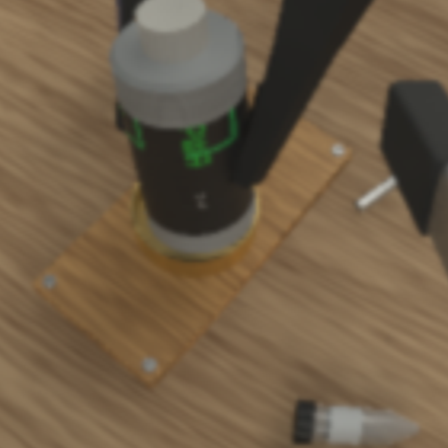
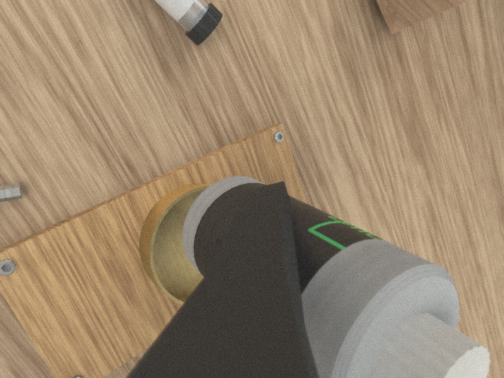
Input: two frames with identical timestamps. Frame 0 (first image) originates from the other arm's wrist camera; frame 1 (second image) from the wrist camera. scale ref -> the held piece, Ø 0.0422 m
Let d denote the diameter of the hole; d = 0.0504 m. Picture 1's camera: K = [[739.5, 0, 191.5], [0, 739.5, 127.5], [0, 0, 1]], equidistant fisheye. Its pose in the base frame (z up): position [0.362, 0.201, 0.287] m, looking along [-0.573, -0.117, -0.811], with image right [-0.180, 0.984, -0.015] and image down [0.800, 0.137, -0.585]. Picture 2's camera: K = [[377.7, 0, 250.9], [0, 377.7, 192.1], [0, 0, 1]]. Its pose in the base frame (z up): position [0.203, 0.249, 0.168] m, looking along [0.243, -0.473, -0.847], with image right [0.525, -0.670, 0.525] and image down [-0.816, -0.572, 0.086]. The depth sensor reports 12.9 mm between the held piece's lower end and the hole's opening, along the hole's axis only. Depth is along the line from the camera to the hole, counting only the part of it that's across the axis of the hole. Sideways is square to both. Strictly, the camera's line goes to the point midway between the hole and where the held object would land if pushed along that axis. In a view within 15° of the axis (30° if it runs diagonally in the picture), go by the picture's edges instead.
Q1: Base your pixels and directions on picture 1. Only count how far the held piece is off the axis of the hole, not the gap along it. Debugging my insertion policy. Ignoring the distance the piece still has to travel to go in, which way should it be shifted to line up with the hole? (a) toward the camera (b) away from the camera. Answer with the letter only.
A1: b

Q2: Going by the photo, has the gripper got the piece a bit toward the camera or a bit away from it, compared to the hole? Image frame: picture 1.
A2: A bit toward the camera, 11.1 mm.

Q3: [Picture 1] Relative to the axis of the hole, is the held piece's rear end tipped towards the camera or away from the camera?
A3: away

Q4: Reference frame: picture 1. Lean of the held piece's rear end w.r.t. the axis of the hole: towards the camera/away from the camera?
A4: away

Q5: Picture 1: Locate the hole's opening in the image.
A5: [194, 204]

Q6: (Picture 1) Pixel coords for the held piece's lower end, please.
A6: [201, 212]

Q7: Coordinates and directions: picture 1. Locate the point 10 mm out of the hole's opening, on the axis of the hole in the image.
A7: [194, 191]

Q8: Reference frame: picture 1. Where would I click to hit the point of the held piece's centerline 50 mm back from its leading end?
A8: [187, 119]

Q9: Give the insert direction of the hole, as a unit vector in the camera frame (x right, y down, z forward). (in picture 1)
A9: [0.02, 0.58, 0.81]

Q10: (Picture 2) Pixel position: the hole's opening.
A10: [210, 247]

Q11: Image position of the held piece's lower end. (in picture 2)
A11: [230, 225]

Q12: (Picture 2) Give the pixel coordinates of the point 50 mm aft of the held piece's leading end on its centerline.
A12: [311, 285]

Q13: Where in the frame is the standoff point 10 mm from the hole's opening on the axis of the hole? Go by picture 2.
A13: [221, 252]

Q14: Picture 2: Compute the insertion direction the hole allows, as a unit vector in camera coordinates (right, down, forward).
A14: [-0.53, -0.09, 0.85]

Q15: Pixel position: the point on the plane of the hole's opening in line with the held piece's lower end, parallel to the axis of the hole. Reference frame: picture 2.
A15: [216, 221]

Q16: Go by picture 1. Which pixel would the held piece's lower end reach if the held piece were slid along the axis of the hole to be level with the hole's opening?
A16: [202, 227]

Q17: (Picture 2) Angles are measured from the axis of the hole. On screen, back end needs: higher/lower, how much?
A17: Higher, 9.9°
